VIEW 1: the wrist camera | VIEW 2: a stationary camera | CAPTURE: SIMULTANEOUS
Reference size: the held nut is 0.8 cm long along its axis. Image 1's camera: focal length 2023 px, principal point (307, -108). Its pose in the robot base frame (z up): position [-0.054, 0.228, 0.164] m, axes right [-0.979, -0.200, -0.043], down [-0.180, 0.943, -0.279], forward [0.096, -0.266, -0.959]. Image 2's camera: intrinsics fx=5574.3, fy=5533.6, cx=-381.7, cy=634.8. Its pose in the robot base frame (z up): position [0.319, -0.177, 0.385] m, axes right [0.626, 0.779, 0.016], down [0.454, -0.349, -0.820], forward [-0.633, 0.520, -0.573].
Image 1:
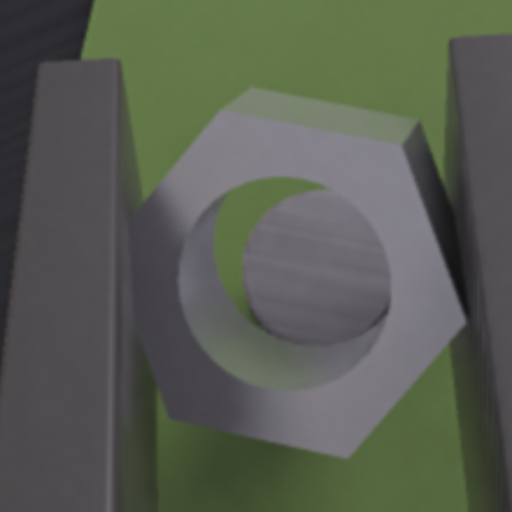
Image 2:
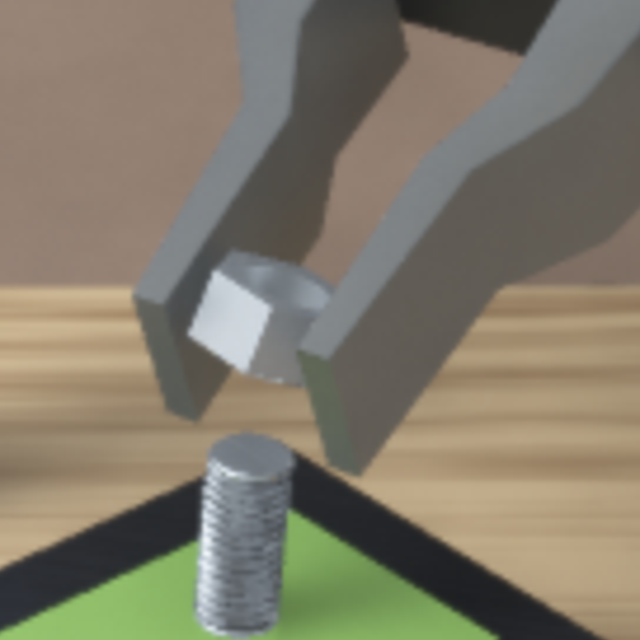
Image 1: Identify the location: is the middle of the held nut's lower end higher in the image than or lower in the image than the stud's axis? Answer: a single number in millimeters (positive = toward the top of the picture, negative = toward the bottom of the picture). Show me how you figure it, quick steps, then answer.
Bottom at (311, 247), stud at (320, 268)
Gap along the axis ≈ 13.4 mm
Pushed straight on, it lands at (320, 272)
Its miss has a component of 3.1 px toward the bottom of the picture
Scale that way ≈ 16.75 px/mm
Offset = 3.1 / 16.75 = 0.2 mm
Answer: -0.2
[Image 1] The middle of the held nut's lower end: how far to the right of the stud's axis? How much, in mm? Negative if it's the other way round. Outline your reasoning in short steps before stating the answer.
Bottom at (311, 247), stud at (320, 268)
Gap along the axis ≈ 13.4 mm
Pushed straight on, it lands at (320, 272)
Its miss has a component of 0.1 px to the left
Scale that way ≈ 16.53 px/mm
Offset = 0.1 / 16.53 = 0.0 mm
Answer: 0.0
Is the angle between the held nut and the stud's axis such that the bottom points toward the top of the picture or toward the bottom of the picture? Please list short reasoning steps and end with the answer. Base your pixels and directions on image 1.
Bottom at (311, 247)
10 mm back along its center line: (278, 291)
If it were straight, that would be at (303, 224)
The difference has a component of 65.2 px toward the bottom of the picture
At about 20.51 px/mm, that's 65.2 / 20.51 = 3.2 mm
Its top leans asin(3.2 / 10) = 19° that way, so its bottom points toward the top of the picture
Answer: up
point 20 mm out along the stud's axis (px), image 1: (306, 229)
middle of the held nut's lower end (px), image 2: (262, 354)
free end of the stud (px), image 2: (251, 454)
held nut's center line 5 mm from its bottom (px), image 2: (278, 315)
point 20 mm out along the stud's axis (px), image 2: (265, 305)
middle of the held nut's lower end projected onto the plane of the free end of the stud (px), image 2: (252, 453)
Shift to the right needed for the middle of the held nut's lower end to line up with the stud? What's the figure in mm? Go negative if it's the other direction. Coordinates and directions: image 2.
-0.1
